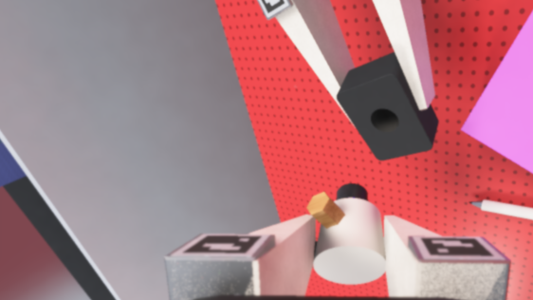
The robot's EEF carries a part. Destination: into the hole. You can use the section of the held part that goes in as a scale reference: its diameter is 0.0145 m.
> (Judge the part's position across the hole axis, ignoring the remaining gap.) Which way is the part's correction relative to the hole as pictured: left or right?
Right
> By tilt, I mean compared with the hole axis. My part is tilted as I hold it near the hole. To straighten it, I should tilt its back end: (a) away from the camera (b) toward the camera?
a
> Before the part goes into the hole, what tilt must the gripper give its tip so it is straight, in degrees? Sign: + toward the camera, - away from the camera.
+7.3°
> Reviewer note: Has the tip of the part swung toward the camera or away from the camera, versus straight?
The tip has swung 7.3° away from the camera.
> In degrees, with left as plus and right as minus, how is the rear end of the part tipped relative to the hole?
-14.2°
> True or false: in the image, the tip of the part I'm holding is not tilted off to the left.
False
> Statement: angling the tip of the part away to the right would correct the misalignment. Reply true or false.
true
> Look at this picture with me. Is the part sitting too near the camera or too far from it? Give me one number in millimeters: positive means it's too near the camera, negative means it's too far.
+4 mm
